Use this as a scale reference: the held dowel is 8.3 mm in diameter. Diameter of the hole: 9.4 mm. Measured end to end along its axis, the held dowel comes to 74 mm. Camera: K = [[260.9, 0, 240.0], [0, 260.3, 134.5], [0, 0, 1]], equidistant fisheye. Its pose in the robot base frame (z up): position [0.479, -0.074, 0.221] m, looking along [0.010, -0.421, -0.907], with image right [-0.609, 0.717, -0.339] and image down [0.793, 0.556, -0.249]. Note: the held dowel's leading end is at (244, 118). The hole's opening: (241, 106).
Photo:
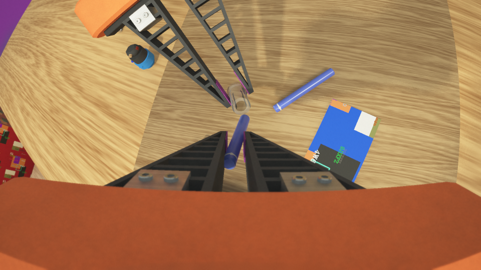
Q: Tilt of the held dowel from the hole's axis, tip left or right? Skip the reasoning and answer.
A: right
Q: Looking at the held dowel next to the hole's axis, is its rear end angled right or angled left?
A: left
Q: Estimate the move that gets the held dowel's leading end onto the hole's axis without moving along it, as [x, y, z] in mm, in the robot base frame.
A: [-5.2, -4.2, 7.8]
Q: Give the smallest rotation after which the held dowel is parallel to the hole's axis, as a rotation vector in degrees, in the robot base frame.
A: [-14, 0, 8]
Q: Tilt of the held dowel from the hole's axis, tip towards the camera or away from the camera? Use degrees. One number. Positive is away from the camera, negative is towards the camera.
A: 10
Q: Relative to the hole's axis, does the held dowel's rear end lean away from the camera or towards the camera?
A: towards
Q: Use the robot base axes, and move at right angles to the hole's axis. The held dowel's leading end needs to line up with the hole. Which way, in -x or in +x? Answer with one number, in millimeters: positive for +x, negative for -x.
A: -5.2
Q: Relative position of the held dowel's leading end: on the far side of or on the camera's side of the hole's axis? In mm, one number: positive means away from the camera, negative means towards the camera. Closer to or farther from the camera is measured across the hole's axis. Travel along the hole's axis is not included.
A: 10.3
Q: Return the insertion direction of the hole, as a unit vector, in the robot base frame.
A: [-0.32, -0.73, -0.61]
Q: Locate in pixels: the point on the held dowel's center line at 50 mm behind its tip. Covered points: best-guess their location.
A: (235, 145)
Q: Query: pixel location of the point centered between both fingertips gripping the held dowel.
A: (235, 141)
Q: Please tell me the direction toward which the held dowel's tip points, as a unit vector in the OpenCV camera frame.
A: [0.14, -0.41, 0.90]
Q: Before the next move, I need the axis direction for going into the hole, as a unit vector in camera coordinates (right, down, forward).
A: [-0.12, -0.51, 0.85]
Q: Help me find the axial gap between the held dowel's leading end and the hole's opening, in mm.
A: 3.4 mm
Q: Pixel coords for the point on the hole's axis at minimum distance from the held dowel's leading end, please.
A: (241, 108)
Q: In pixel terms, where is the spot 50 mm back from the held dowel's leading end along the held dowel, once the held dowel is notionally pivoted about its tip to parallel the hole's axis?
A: (254, 152)
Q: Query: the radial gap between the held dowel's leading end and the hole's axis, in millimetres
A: 10.3 mm
